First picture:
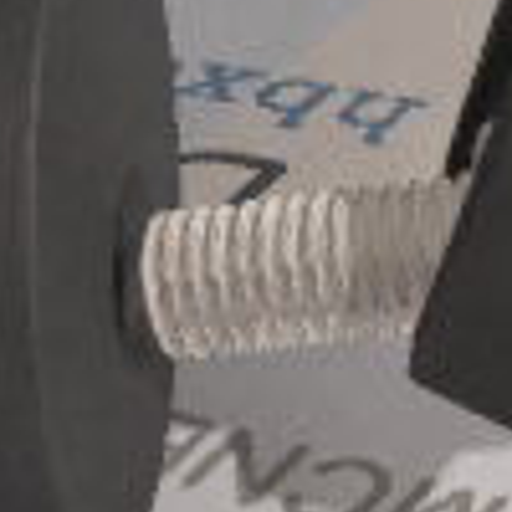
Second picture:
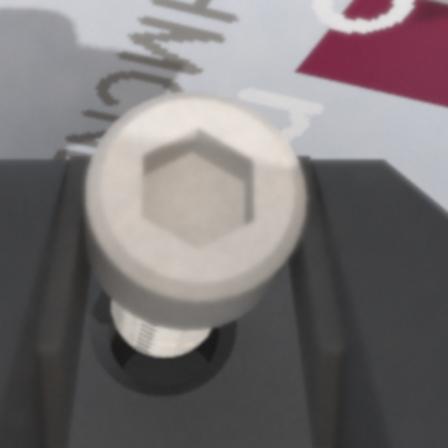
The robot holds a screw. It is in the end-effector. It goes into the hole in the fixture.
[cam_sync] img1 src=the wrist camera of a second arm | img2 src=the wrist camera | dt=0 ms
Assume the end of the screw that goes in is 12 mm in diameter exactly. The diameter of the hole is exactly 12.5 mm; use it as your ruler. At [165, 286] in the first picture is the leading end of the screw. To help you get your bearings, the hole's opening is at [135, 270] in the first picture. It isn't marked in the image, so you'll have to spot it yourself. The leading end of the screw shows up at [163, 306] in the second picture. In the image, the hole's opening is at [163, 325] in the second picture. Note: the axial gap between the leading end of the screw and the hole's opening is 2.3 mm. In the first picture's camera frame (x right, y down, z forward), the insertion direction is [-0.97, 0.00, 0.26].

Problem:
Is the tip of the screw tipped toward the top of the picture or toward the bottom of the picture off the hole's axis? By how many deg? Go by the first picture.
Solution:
down, 6.3°
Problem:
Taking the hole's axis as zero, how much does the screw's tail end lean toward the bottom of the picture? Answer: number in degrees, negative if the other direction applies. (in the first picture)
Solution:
-6.3
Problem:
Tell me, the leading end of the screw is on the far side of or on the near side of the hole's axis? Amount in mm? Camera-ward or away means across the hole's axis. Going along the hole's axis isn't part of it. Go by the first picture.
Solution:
far side, 0.6 mm
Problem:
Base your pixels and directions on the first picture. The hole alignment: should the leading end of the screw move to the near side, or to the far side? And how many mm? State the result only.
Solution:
near side, 0.6 mm
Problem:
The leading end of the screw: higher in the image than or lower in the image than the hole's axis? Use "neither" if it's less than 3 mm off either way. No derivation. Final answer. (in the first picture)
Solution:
neither
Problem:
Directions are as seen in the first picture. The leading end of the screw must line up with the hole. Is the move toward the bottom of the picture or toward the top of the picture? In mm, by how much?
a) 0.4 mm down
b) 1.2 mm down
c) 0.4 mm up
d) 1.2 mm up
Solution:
d
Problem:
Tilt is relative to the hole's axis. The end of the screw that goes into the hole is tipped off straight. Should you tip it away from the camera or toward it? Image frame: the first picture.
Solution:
toward
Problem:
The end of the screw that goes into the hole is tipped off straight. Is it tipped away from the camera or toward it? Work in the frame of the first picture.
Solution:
away
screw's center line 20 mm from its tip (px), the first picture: [412, 256]
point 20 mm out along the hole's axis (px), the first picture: [392, 270]
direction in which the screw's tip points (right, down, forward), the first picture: [-0.90, 0.12, 0.42]
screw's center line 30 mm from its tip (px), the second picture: [188, 220]
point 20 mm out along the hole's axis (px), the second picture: [158, 241]
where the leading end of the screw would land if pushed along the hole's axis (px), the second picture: [164, 314]
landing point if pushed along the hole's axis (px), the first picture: [136, 286]
